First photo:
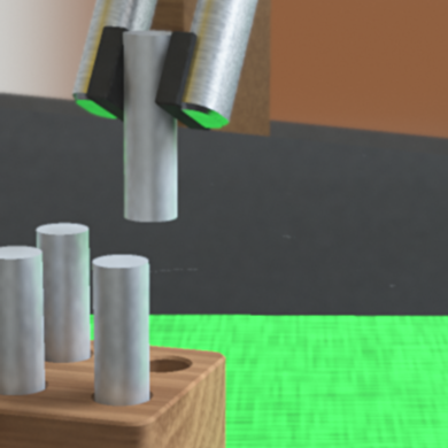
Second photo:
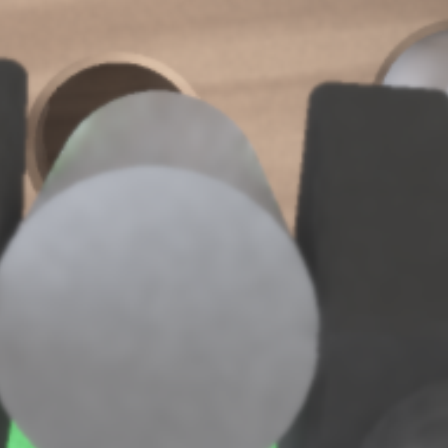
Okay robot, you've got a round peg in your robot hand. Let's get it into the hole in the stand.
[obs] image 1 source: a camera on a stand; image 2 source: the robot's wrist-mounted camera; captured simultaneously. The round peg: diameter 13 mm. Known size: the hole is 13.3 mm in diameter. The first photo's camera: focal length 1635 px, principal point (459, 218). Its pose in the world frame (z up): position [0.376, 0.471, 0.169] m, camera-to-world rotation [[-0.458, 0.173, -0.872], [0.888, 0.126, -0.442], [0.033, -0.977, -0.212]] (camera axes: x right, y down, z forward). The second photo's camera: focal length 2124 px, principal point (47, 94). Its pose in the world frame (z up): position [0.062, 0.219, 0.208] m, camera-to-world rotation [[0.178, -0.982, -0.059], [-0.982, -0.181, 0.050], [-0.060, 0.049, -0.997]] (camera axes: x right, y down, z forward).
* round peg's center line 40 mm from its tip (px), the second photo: (152, 304)
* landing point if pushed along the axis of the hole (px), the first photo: (151, 361)

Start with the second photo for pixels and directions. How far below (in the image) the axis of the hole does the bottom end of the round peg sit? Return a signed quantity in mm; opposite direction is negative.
0
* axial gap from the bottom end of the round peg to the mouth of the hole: 39 mm
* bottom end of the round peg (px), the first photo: (150, 216)
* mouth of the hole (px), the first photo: (163, 363)
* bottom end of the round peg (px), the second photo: (158, 197)
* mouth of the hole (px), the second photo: (117, 146)

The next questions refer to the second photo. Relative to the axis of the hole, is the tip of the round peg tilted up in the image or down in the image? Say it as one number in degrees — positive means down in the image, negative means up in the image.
-1
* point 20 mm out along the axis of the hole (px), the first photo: (163, 289)
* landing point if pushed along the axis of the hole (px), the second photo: (162, 150)

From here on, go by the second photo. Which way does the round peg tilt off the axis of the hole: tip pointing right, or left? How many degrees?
0°
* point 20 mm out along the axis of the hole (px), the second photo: (109, 167)

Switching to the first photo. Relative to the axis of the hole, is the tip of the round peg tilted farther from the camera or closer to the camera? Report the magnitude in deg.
closer, 1°
